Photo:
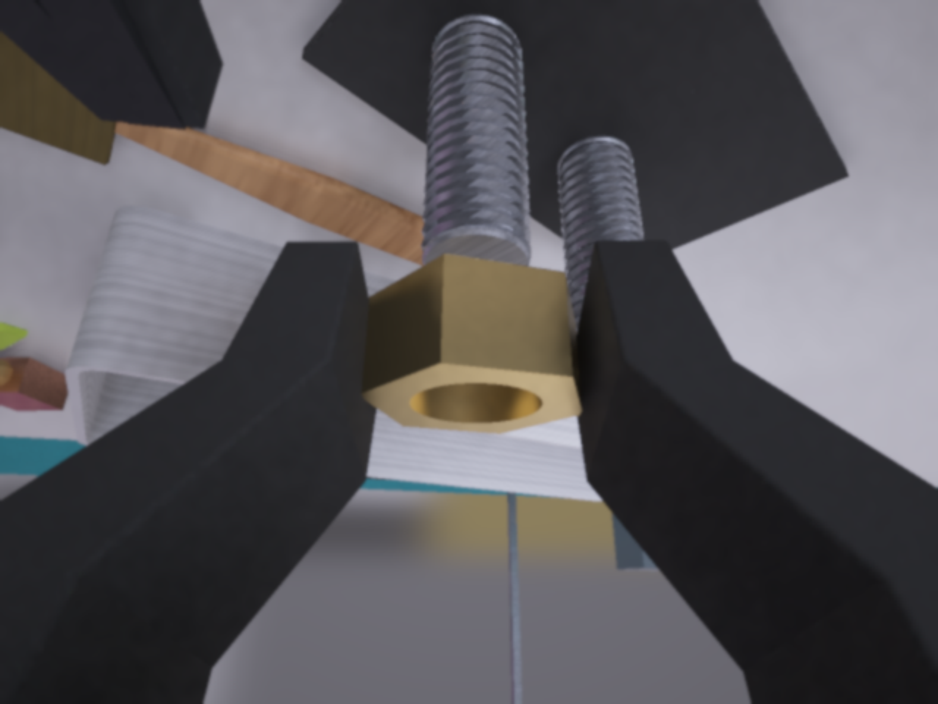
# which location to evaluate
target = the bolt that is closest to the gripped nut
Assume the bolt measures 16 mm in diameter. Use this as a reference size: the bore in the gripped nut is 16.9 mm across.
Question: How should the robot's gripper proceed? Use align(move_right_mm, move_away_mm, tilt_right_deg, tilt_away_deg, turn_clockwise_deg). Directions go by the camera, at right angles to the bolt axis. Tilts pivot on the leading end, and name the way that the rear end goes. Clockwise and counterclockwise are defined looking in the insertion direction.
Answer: align(0.0, 0.0, 0, 0, 0)
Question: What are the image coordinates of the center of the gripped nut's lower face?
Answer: (476, 310)
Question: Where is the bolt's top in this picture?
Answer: (476, 264)
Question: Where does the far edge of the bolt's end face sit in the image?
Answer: (476, 289)
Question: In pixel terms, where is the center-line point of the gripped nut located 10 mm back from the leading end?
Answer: (476, 378)
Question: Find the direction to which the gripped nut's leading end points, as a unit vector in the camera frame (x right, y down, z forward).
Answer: [0.01, -0.92, 0.39]
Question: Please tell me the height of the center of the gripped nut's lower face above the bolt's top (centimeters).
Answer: 0.73
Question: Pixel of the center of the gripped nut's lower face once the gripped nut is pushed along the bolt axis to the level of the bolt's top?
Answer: (476, 264)
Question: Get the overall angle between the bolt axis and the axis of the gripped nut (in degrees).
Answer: 0
